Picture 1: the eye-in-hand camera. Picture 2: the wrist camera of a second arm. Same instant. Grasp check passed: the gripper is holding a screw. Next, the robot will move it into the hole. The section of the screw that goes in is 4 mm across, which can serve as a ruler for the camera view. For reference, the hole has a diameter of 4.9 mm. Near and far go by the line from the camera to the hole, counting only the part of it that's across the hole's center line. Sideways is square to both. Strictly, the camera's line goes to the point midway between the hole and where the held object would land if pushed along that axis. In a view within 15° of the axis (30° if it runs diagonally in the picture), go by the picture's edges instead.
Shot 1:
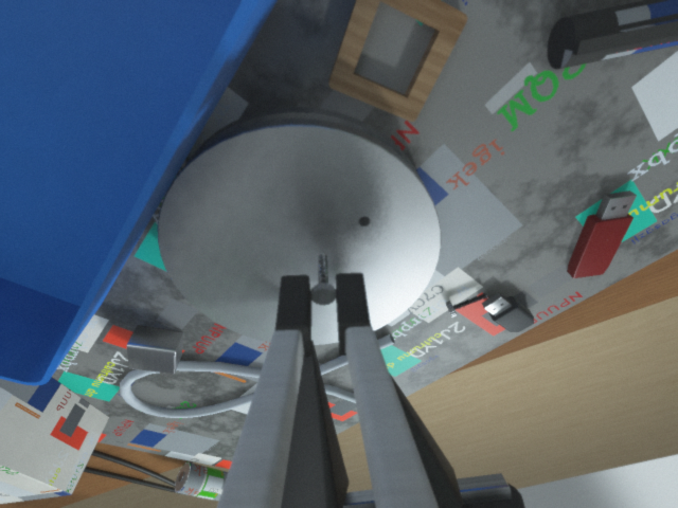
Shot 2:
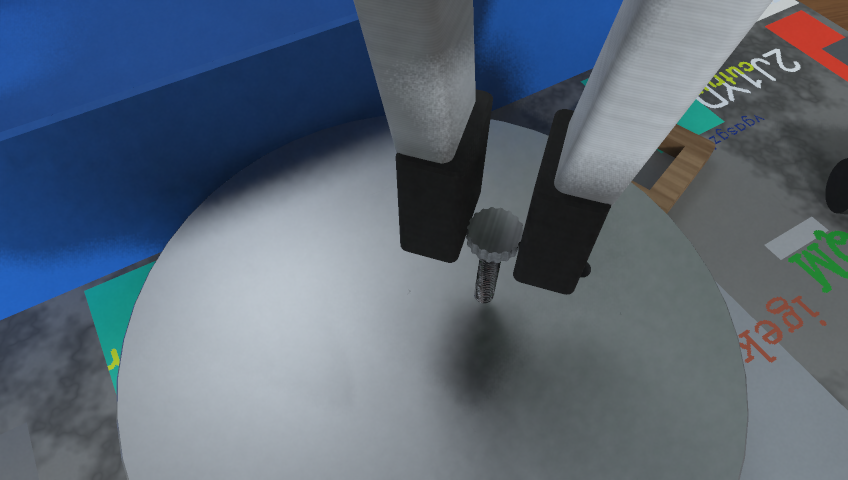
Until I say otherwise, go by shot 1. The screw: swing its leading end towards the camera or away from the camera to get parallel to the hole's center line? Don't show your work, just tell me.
away

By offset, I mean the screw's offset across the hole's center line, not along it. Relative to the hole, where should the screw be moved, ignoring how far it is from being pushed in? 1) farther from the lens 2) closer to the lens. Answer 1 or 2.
2

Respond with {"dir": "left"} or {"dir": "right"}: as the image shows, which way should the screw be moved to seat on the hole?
{"dir": "right"}

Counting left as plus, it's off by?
18.8 mm

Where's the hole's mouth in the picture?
x=364, y=221

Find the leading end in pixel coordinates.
x=322, y=256

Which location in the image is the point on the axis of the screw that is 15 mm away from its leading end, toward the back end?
x=323, y=281

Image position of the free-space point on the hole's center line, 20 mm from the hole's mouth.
x=370, y=252

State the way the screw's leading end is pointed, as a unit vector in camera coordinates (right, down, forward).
[-0.05, -0.66, 0.75]

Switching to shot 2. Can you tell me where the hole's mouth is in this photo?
x=579, y=267

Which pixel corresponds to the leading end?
x=483, y=295

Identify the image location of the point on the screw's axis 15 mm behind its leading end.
x=491, y=255

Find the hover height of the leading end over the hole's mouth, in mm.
3.2

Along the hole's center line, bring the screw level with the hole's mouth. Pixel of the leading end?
x=482, y=303

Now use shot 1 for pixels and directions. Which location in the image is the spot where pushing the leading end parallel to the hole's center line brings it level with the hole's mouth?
x=322, y=251

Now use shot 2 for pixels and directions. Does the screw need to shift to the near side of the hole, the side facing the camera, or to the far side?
far

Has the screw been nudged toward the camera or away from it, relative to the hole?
Toward it
